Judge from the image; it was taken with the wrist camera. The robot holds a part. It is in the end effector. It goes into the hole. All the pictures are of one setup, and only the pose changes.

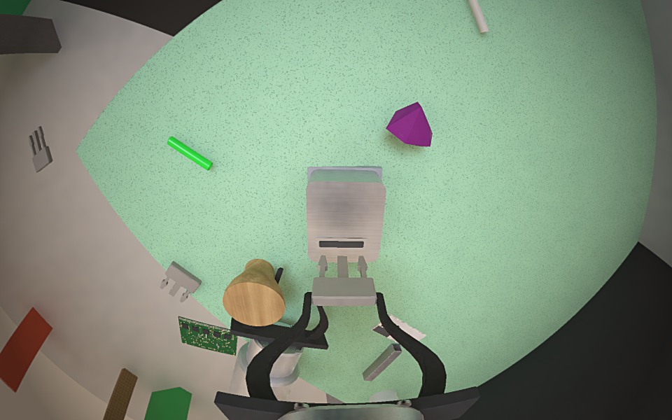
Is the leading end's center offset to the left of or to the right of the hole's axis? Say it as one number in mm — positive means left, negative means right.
0

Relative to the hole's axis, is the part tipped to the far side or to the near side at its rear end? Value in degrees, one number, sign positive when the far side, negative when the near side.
0

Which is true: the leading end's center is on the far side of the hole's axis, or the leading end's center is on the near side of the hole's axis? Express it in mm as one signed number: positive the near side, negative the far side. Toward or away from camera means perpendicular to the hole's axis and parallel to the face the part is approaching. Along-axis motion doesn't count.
0
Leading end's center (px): (342, 258)
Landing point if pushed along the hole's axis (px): (341, 244)
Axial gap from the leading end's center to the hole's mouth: 18 mm

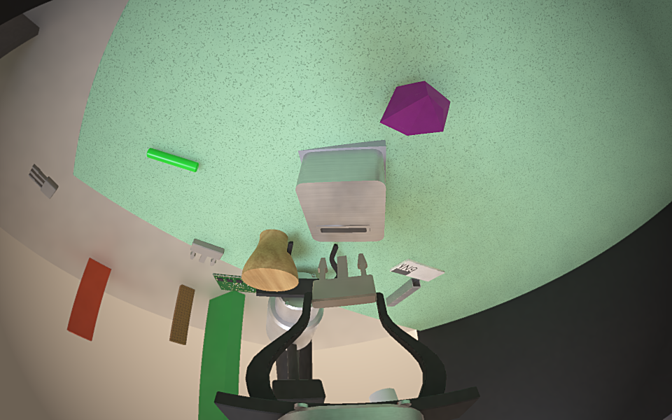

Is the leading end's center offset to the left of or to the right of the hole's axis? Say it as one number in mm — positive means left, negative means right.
0

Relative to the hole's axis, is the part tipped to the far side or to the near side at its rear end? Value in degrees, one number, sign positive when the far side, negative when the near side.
-27

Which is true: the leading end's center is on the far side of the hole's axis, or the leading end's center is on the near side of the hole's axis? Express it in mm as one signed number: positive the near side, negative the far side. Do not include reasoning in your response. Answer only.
-3
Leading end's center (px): (342, 258)
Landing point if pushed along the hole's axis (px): (343, 232)
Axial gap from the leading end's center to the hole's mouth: 22 mm

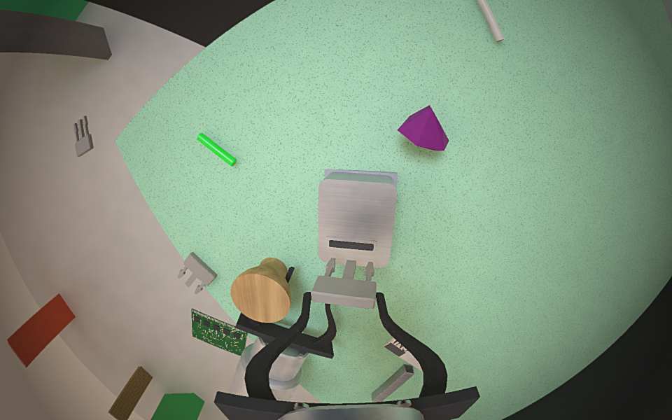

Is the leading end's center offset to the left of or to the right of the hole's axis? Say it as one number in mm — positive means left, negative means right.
-3

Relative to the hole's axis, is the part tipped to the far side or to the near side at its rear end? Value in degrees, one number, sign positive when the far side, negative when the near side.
1

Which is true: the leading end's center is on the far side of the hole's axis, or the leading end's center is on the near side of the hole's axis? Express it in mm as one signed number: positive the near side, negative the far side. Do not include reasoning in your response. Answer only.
-5
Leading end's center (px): (351, 262)
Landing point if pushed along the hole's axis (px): (353, 251)
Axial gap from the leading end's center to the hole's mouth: 17 mm

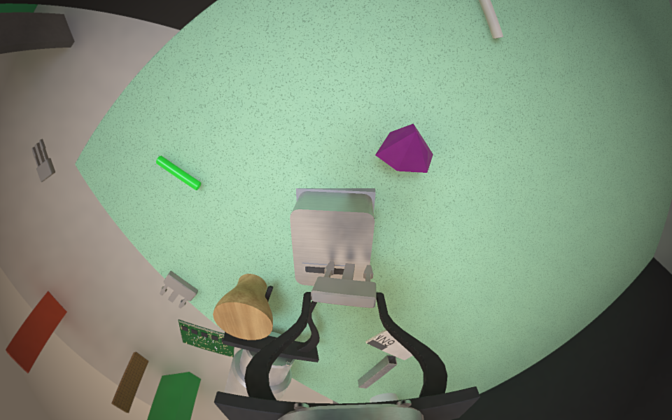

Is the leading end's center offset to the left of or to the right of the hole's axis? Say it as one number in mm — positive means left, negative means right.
-16

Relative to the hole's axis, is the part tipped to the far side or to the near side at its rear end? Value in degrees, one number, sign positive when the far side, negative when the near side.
-12

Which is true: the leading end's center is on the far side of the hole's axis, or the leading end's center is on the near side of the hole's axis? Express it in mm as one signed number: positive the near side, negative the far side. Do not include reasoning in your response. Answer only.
9
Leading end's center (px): (350, 266)
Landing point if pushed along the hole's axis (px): (350, 263)
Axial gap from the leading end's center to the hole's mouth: 3 mm

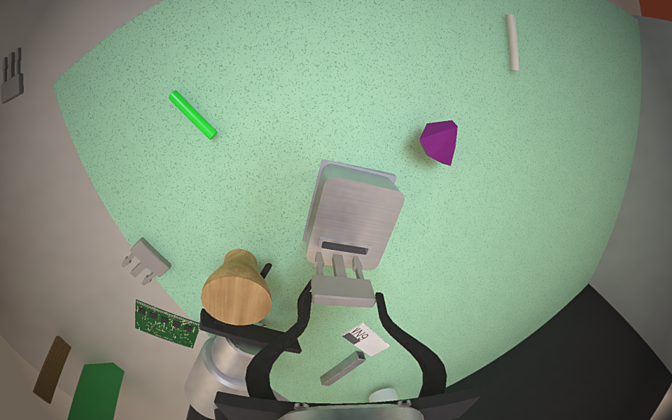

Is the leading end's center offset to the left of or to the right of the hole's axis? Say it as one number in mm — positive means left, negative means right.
7

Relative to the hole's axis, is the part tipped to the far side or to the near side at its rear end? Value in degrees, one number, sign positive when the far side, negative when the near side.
1

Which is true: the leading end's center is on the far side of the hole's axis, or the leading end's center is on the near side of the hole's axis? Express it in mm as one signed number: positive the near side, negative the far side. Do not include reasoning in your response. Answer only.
-1
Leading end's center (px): (337, 256)
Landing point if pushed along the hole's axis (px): (336, 251)
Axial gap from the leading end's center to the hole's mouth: 6 mm
